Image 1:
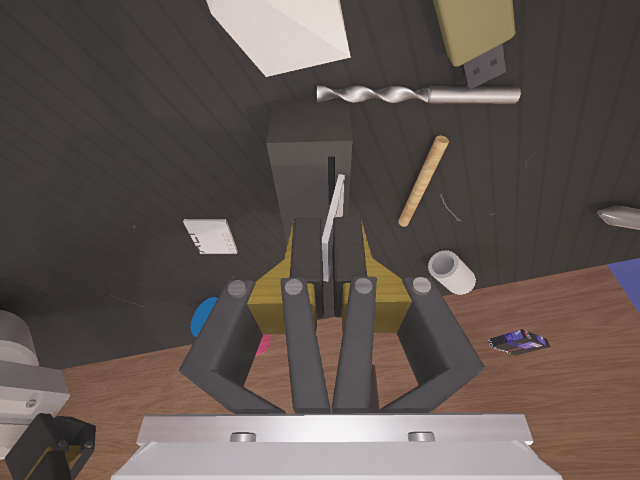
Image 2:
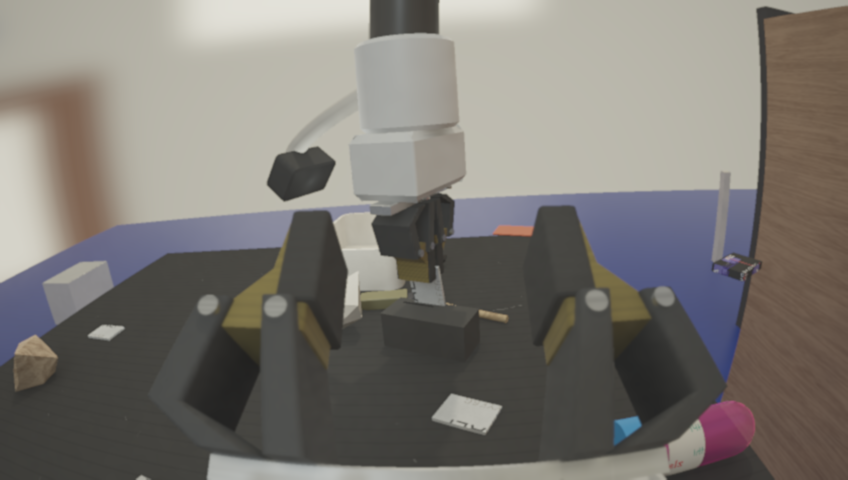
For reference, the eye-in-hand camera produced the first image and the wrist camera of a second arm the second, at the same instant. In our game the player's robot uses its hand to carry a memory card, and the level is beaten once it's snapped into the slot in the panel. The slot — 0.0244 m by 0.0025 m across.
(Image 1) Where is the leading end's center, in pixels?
(340, 197)
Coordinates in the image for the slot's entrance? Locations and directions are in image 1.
(331, 182)
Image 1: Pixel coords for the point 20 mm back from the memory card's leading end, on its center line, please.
(331, 236)
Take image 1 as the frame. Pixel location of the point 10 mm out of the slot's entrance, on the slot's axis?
(332, 201)
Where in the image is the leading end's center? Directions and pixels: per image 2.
(429, 303)
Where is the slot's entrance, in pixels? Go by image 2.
(418, 304)
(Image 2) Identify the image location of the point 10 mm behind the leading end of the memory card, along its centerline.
(427, 291)
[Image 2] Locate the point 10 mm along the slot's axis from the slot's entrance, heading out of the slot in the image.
(417, 291)
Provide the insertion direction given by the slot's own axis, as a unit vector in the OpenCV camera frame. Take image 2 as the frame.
[0.07, 0.95, 0.29]
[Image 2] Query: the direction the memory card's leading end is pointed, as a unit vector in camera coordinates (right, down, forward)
[0.17, 0.87, 0.46]
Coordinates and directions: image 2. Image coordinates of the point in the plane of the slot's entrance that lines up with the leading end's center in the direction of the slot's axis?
(430, 303)
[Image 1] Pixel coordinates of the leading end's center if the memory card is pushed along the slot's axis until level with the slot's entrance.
(340, 196)
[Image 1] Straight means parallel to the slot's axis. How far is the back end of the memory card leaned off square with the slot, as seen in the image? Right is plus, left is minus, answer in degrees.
-12°
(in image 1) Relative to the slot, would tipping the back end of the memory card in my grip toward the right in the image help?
Yes
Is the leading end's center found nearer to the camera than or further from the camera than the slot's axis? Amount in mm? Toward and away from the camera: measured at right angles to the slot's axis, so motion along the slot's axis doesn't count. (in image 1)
7.8 mm further
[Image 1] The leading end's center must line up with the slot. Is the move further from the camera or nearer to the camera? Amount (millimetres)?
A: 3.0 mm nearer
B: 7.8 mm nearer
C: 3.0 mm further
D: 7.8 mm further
B
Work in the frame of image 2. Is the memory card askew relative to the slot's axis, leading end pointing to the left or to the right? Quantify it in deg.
6 degrees right
